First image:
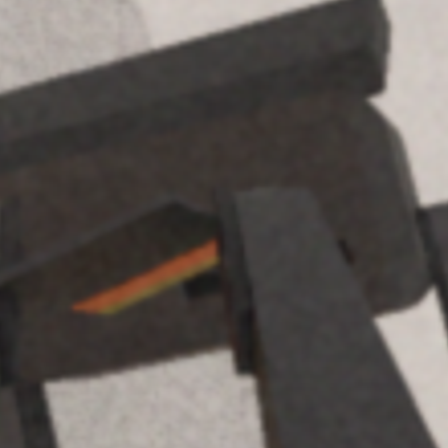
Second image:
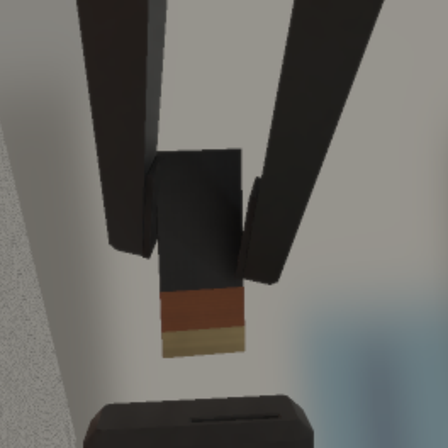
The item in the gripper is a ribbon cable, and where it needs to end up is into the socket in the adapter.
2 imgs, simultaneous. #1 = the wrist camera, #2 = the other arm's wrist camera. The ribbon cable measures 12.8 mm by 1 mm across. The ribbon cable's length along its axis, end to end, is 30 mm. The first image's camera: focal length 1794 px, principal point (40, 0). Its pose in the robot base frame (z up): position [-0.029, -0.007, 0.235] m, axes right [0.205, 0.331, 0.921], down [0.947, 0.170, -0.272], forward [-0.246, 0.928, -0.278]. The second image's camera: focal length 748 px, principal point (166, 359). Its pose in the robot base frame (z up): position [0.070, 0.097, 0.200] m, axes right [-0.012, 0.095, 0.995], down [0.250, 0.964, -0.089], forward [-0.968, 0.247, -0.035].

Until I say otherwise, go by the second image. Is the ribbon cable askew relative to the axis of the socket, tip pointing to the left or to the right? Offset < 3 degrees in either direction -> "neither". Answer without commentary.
neither
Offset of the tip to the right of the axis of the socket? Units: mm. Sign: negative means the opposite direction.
-4.3
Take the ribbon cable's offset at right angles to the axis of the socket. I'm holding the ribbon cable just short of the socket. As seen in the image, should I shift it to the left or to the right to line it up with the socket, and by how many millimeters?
To the right, 4.3 mm
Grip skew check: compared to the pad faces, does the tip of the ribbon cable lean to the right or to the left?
right
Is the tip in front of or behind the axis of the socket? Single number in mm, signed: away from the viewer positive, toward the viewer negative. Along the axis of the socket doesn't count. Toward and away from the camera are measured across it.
+0.3
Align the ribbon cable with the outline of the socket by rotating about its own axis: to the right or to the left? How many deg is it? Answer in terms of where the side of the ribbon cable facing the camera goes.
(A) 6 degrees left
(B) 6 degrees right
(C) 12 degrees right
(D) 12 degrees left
D
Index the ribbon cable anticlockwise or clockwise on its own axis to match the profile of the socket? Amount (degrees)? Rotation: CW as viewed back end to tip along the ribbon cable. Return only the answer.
clockwise, 12 degrees
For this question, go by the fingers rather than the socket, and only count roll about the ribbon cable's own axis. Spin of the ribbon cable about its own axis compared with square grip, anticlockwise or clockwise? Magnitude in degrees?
anticlockwise, 21 degrees
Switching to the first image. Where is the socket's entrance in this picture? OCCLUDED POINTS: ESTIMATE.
(264, 270)
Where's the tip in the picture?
(182, 272)
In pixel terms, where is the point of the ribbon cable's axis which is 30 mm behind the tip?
(76, 242)
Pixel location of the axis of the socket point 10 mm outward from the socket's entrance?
(239, 265)
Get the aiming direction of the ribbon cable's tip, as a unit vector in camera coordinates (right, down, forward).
[0.28, 0.20, 0.94]
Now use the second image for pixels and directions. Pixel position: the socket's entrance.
(235, 417)
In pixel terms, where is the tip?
(204, 354)
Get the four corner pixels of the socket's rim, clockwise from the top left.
(191, 418), (278, 413), (279, 417), (191, 422)
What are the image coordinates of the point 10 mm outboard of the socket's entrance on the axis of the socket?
(232, 355)
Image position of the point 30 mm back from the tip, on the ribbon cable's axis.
(198, 150)
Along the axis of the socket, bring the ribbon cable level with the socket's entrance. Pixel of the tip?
(207, 418)
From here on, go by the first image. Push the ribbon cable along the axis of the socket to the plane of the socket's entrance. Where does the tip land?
(211, 276)
